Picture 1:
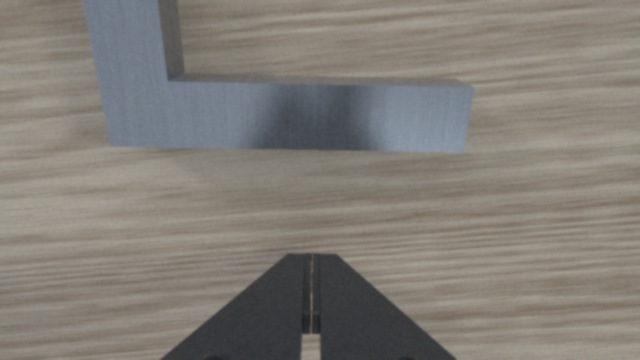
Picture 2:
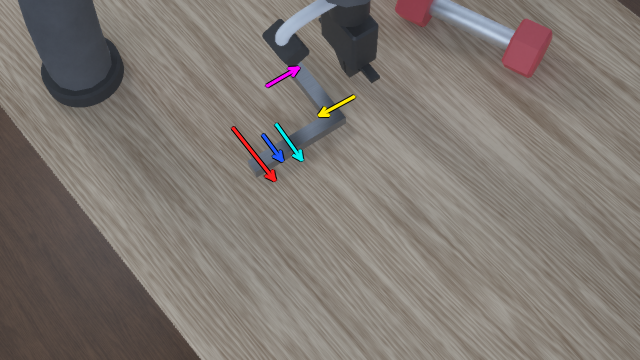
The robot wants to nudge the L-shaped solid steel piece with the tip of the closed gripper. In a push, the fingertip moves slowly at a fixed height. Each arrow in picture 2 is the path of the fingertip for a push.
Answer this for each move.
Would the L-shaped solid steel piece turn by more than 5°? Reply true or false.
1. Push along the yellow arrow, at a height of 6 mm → false
